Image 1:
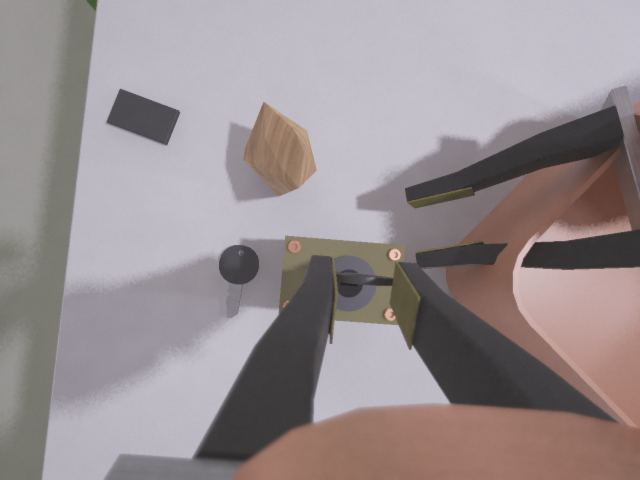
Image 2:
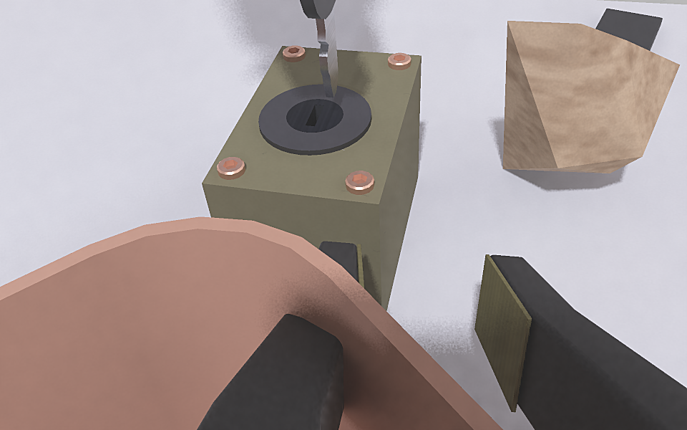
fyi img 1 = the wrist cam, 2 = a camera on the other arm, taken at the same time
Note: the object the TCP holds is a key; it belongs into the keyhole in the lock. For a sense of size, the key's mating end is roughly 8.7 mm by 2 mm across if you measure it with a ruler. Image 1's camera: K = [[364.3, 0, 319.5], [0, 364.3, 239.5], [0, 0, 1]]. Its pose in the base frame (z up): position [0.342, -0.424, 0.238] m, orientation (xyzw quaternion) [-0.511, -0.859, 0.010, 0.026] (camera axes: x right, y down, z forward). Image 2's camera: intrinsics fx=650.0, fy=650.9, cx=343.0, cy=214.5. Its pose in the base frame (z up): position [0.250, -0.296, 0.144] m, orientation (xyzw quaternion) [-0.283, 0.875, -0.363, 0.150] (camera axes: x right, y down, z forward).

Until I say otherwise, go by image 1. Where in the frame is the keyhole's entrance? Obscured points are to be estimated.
[348, 283]
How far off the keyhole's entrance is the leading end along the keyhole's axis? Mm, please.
7.0 mm
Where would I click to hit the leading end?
[351, 274]
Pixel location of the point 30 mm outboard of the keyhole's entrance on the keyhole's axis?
[356, 288]
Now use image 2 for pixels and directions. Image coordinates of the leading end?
[331, 94]
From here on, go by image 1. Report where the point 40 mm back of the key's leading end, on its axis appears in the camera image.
[363, 279]
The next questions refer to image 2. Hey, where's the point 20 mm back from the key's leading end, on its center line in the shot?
[325, 18]
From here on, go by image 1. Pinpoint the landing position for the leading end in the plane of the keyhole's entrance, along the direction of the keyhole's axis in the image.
[350, 274]
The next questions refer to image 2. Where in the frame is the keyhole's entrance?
[314, 115]
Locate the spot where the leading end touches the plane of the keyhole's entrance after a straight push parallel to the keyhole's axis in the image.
[333, 117]
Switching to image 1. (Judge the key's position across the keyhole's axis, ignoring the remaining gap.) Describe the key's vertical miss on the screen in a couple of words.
Too far up
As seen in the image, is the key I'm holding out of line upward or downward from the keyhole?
upward
